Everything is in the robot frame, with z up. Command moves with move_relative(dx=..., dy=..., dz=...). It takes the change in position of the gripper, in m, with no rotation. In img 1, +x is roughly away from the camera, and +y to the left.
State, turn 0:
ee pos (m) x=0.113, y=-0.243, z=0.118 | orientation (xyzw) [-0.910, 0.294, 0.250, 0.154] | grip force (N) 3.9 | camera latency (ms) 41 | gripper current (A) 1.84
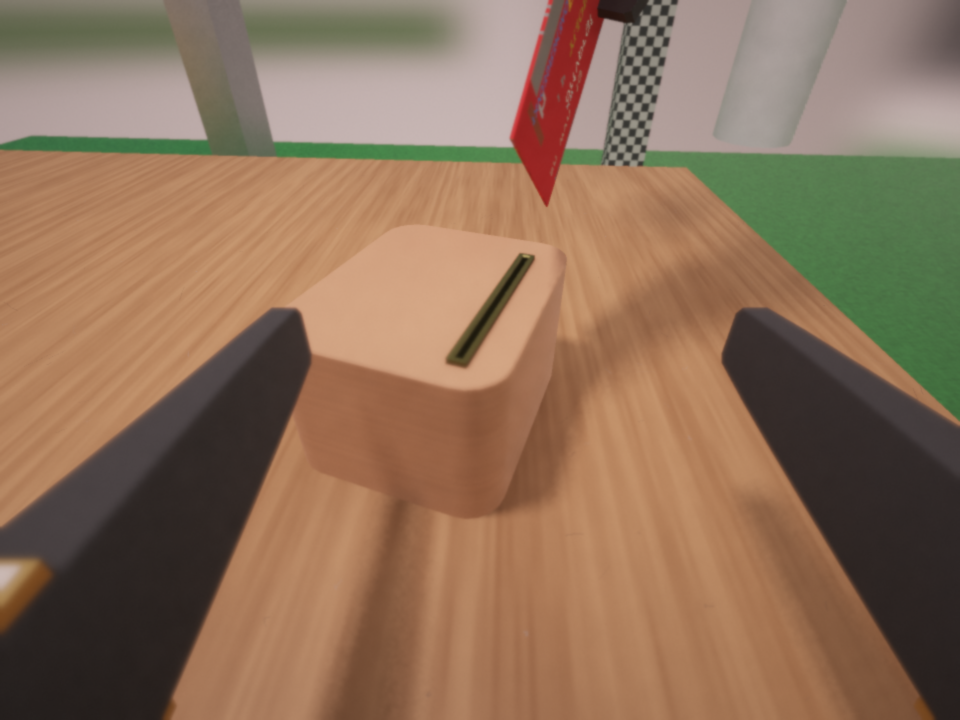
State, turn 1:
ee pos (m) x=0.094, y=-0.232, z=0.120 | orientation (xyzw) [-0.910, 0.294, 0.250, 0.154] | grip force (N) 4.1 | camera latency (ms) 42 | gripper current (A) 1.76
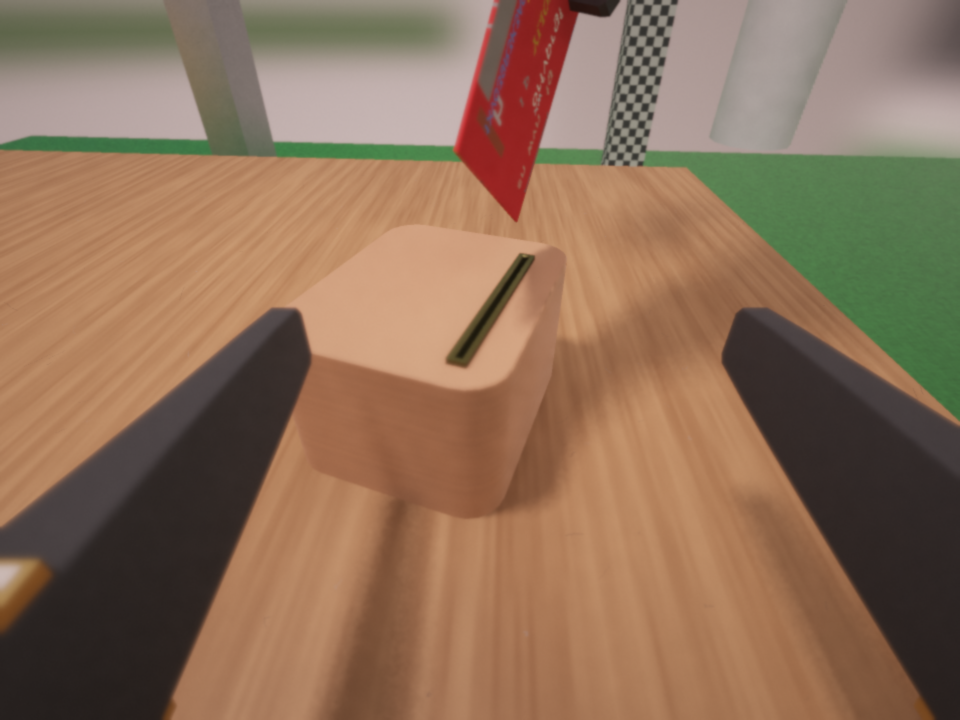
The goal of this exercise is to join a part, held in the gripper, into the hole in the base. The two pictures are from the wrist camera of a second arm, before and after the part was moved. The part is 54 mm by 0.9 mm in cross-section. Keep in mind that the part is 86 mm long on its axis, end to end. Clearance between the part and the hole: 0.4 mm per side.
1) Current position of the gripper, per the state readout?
x=0.094, y=-0.232, z=0.120
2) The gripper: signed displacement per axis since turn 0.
x=-0.019, y=0.011, z=0.002
